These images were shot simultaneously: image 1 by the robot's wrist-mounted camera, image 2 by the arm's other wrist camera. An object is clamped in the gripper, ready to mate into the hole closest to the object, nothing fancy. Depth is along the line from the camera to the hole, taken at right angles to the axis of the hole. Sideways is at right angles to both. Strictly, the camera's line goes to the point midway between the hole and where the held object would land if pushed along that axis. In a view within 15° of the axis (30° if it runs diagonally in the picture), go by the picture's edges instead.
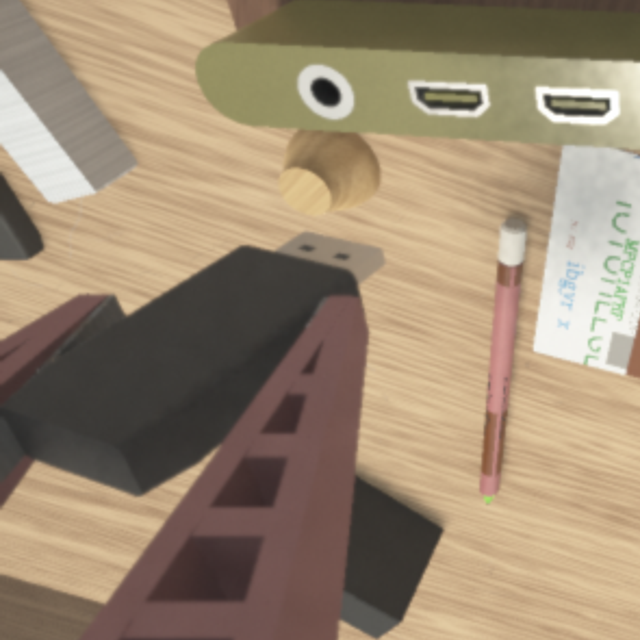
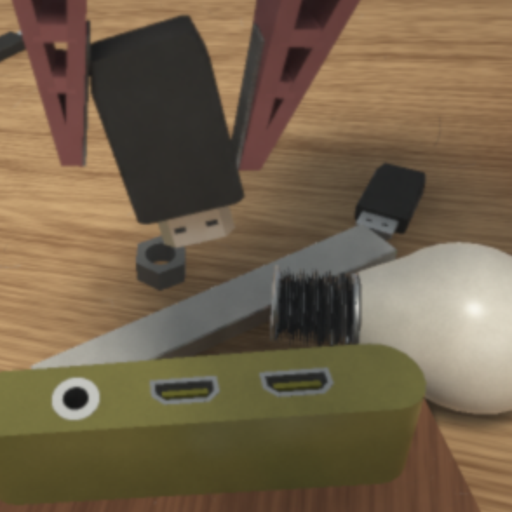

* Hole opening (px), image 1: [449, 99]
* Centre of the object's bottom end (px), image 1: [347, 251]
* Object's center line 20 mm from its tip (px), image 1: [244, 325]
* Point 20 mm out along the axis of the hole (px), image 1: [408, 141]
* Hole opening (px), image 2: [184, 390]
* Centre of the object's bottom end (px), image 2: [199, 235]
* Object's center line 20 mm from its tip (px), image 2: [174, 154]
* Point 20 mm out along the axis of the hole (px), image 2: [182, 336]
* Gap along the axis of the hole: 52.7 mm
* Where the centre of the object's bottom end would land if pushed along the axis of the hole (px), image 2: [203, 398]
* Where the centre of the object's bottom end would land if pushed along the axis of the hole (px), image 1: [471, 112]
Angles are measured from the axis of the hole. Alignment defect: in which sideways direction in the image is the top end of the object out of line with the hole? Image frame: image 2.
Left
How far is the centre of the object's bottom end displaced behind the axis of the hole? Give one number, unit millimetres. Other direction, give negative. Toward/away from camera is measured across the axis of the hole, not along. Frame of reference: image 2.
-2.1
